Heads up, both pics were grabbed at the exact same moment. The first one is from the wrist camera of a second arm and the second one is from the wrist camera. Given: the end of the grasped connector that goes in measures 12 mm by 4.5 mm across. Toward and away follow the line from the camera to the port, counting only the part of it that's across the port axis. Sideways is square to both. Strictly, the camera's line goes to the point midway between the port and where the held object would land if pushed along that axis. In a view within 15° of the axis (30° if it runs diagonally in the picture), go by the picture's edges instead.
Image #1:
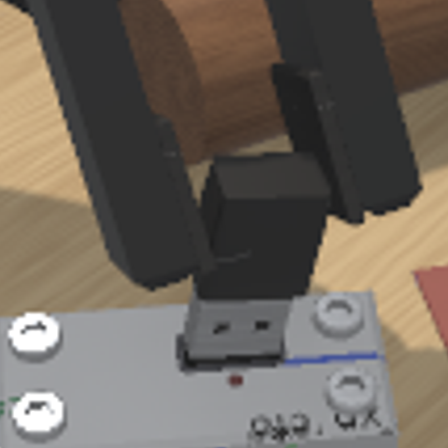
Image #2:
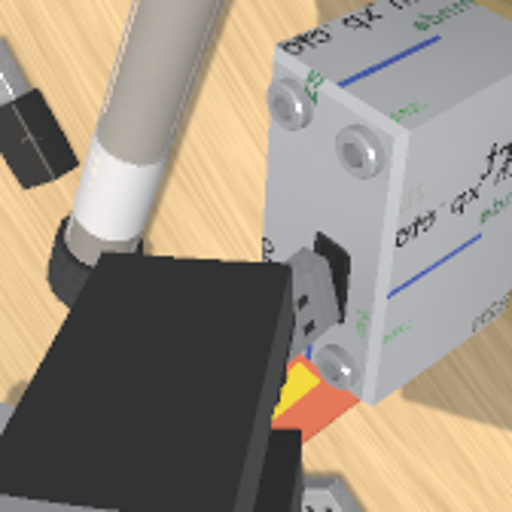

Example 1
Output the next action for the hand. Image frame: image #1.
Swing the grasped connector's back end 10° left and 4° to the near side, pivoting on its tip. Twist it 7° clockwise, as seen from its back end. Then guide it straight in.
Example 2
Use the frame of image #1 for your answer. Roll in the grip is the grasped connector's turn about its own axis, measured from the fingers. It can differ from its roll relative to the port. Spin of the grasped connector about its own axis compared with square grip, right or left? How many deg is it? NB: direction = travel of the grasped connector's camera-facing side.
6° left
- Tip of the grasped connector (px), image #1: (230, 343)
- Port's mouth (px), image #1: (231, 349)
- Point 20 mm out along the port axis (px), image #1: (230, 247)
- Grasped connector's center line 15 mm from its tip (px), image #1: (250, 262)
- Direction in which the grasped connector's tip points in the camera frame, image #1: [-0.24, 0.66, 0.72]
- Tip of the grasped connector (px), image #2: (323, 282)
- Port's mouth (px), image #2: (330, 279)
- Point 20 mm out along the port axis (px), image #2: (214, 345)
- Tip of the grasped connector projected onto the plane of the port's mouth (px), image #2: (329, 278)
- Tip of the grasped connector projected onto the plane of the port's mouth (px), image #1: (230, 349)
